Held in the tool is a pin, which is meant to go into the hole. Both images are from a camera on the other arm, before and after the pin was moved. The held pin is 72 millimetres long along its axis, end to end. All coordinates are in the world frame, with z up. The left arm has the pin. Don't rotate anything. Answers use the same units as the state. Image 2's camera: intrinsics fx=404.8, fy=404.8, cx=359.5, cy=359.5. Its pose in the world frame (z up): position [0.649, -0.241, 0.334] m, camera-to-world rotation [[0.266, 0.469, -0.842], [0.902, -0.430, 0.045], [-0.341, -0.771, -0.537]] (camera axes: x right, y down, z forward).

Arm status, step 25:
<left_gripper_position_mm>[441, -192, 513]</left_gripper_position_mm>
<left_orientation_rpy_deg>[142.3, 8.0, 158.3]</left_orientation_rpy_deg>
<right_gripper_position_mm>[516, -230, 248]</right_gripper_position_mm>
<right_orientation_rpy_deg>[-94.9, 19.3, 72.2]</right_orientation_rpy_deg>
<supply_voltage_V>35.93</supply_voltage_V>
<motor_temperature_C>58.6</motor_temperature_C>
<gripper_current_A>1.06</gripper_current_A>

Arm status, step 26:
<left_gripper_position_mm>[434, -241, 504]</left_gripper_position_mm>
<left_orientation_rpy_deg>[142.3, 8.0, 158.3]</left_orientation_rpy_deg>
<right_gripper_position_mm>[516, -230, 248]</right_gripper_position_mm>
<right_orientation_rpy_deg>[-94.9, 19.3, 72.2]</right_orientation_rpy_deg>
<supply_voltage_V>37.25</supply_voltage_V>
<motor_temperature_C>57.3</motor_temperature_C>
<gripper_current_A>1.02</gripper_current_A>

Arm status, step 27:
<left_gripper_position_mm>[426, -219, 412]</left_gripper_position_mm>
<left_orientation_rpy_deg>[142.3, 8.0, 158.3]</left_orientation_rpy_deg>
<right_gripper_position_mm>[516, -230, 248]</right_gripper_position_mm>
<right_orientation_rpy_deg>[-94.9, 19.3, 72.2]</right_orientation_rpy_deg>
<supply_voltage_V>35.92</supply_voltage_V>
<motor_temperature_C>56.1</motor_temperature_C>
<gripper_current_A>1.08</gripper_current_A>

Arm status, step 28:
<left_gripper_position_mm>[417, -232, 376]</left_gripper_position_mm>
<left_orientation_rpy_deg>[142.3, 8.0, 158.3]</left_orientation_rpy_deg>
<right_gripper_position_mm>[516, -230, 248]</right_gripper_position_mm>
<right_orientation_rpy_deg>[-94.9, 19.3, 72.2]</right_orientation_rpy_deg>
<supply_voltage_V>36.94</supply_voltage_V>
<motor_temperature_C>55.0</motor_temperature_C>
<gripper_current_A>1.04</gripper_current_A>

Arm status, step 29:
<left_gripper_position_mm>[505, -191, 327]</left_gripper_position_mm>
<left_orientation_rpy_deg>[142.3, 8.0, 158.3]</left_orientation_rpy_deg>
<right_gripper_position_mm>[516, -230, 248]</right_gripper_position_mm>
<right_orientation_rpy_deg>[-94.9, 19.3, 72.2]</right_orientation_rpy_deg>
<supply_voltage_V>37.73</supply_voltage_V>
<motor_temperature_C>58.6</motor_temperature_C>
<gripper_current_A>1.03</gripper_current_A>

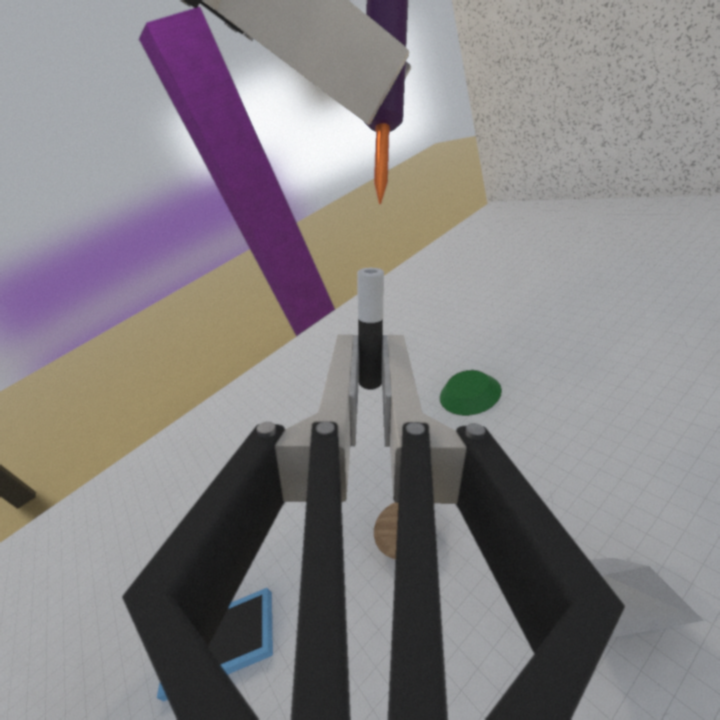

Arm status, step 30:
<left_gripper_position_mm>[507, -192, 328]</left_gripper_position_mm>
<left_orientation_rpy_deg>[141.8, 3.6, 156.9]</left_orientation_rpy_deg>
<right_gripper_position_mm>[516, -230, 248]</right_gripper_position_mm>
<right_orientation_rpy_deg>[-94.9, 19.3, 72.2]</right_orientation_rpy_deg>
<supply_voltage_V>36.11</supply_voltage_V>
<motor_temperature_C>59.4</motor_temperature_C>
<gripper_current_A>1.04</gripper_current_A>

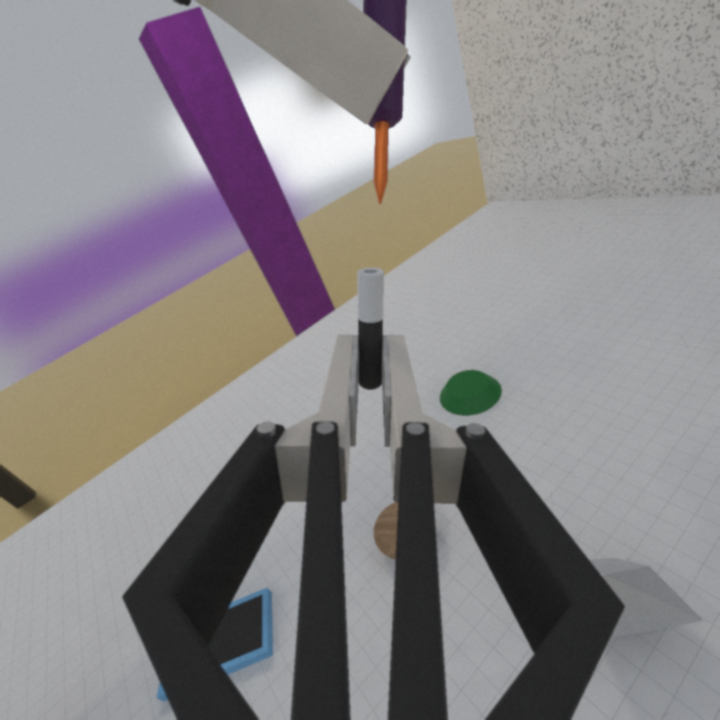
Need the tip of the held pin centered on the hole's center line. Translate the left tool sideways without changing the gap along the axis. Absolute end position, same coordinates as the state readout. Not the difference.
[505, -194, 329]

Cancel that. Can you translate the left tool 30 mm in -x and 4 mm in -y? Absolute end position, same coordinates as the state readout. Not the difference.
[477, -196, 328]

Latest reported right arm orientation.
[-94.9, 19.3, 72.2]
